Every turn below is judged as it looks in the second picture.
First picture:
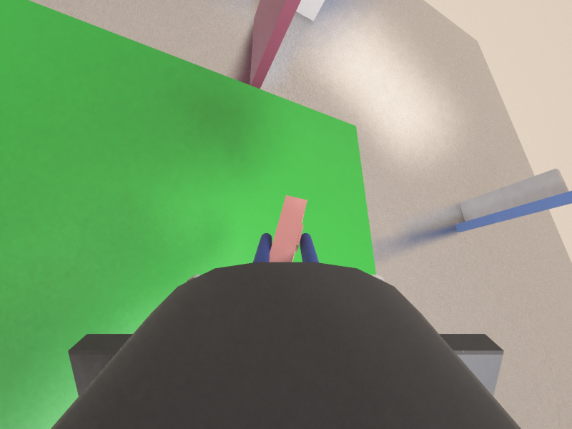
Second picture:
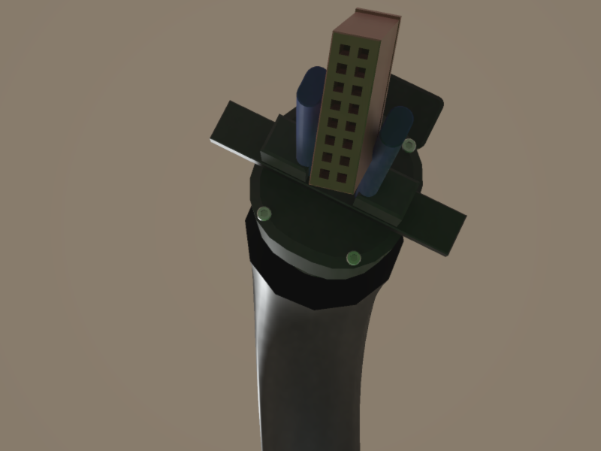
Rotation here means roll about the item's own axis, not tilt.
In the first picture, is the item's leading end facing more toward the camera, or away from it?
Away

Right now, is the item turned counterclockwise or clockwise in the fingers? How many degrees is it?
14° counterclockwise
